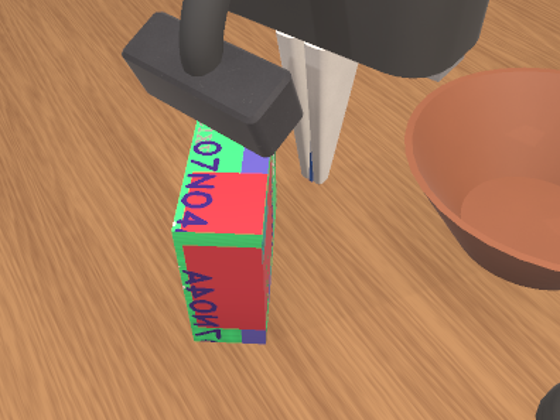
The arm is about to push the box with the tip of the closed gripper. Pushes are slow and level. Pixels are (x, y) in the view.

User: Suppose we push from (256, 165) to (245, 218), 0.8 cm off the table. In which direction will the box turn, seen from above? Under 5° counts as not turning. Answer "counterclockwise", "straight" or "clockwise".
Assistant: straight
